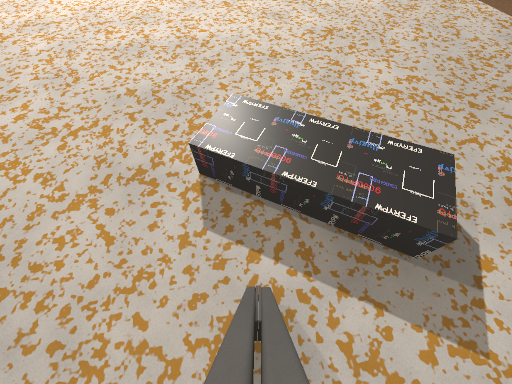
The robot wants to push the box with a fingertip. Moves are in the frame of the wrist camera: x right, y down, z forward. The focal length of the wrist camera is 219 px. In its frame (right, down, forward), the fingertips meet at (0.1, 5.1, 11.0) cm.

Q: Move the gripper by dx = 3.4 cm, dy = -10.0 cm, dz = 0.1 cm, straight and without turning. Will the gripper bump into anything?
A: No
